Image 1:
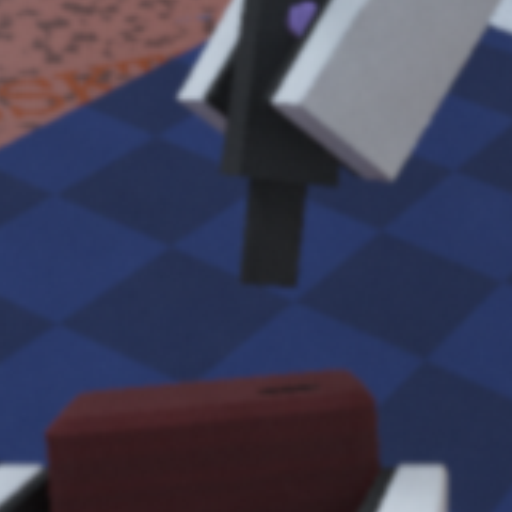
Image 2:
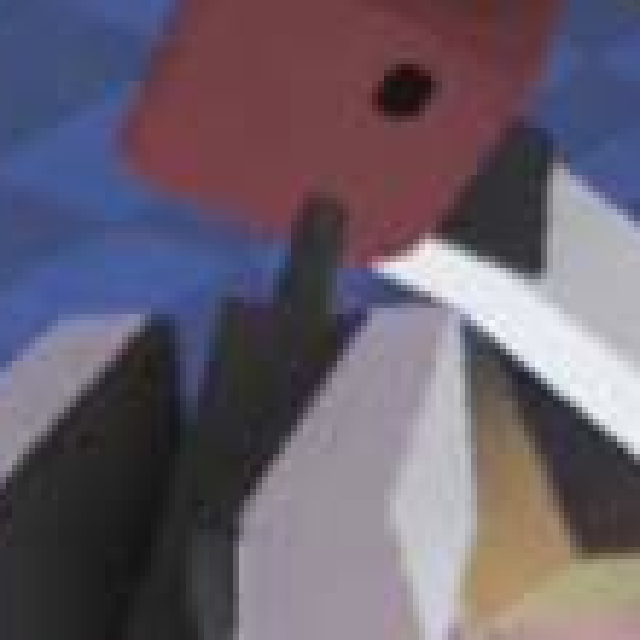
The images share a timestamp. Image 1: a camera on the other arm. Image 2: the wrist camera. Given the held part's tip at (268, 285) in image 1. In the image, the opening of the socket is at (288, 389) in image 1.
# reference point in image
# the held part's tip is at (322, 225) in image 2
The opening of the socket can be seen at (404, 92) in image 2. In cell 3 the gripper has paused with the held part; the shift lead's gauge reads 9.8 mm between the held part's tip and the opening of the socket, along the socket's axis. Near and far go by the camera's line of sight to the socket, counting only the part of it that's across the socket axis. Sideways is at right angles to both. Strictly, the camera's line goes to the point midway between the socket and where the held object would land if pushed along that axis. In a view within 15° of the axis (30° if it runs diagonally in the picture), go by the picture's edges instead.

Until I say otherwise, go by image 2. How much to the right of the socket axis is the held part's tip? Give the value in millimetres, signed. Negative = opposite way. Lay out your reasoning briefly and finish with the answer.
Tip at (322, 225), socket at (404, 92)
Gap along the axis ≈ 9.8 mm
Pushed straight in, it lands at (368, 90)
Its miss has a component of 34.3 px to the left
Scale that way ≈ 17.36 px/mm
Offset = 34.3 / 17.36 = 2.0 mm
Answer: -2.0
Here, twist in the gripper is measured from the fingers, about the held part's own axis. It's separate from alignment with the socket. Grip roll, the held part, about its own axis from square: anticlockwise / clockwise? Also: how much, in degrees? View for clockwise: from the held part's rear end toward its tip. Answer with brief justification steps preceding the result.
Across its tip, its midline runs from (297, 221) to (347, 229)
Square in the fingers, that would run from (297, 226) to (346, 224)
So it's rolled about 17° clockwise
Answer: Clockwise, 17°
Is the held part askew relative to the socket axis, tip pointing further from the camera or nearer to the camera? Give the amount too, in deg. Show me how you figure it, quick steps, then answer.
If it were straight, the held part would be seen about 58° from end-on
It's seen about 49° from end-on
Its rear end leans 58 - 49 = 9° nearer to the camera, so its tip points further from the camera
Answer: Further, 9°
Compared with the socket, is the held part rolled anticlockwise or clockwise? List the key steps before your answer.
Across its tip, its midline runs from (297, 221) to (347, 229)
Matched to the socket, that would run from (298, 217) to (345, 233)
So it's rolled about 15° anticlockwise
Answer: Anticlockwise
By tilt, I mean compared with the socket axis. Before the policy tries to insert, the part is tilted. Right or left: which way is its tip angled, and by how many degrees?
Left, 3 degrees
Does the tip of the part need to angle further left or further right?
Further right
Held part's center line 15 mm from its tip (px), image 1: (284, 126)
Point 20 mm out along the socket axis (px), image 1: (272, 175)
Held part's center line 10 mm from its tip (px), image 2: (284, 364)
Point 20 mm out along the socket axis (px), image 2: (307, 384)
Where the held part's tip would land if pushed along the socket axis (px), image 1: (275, 388)
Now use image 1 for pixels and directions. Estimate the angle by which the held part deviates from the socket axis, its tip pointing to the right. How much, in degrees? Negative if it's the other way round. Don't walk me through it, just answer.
-10
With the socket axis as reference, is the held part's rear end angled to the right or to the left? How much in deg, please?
Right, 10°
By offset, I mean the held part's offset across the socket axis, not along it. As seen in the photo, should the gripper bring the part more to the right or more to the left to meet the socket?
It should bring it more to the right.
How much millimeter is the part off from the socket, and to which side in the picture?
1.1 mm to the left
